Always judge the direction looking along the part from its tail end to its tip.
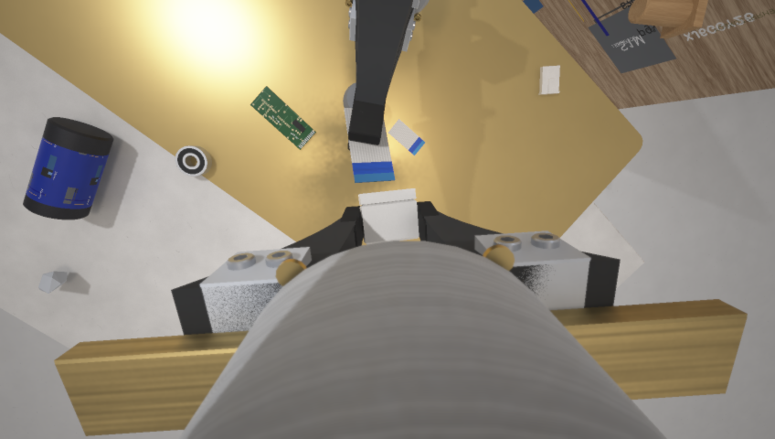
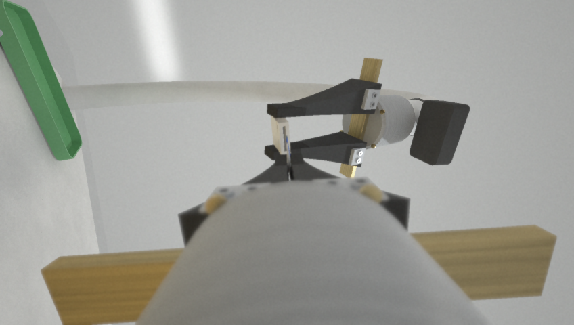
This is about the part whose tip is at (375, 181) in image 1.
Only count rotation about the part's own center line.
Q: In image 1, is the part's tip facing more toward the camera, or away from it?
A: toward

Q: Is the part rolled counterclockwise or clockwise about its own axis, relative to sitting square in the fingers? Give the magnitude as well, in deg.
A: counterclockwise, 5°

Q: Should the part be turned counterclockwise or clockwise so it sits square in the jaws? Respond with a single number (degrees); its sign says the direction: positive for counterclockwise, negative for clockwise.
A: -5
